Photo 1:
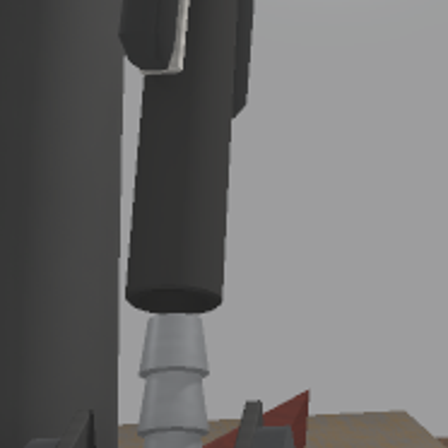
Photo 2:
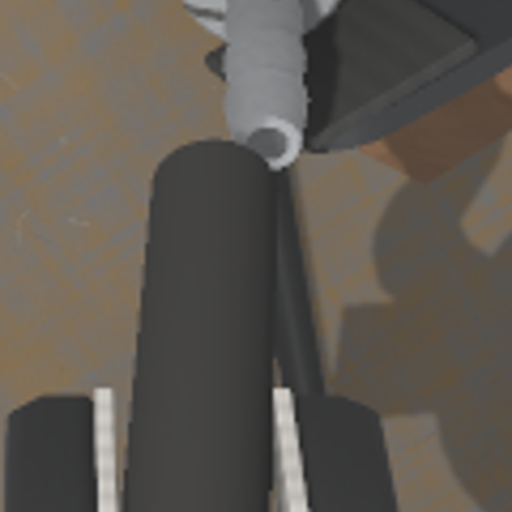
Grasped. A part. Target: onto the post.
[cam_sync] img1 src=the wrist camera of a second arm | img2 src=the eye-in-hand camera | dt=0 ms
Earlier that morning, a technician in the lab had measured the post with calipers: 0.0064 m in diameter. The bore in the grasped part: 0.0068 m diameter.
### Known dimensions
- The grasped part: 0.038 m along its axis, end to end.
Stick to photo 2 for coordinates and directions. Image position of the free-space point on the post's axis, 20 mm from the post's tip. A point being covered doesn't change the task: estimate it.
(273,336)
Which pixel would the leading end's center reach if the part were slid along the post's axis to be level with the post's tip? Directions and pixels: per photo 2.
(214,163)
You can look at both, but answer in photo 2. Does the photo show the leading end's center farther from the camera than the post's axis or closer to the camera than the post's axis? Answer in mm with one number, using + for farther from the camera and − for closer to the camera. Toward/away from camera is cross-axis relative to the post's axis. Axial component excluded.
+1.6
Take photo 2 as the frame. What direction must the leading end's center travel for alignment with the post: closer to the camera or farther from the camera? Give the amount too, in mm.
closer, 1.6 mm
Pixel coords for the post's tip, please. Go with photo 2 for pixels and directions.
(267,144)
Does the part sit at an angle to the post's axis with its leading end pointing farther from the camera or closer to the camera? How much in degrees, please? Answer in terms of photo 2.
farther, 2°
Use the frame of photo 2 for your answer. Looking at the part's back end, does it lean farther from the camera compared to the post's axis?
no
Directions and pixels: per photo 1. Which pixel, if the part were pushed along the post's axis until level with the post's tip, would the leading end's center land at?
(173,332)
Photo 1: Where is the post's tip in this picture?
(175,320)
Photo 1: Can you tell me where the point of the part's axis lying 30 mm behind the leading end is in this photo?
(192,24)
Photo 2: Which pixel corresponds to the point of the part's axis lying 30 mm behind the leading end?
(197,487)
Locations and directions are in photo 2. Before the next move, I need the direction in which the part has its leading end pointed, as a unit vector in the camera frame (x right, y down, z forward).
[0.10, -0.71, 0.69]
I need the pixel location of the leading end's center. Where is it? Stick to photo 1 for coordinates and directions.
(173,302)
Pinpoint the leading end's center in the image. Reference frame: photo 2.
(214,187)
